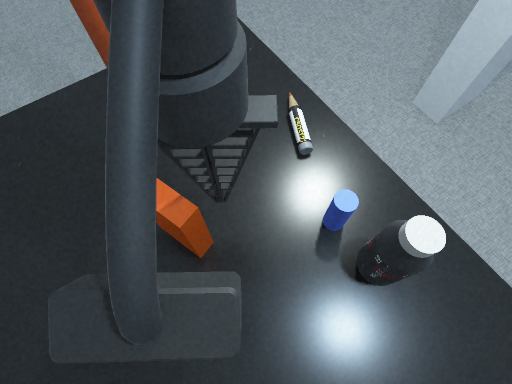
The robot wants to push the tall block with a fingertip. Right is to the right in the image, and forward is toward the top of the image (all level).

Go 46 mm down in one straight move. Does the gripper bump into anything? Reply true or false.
false
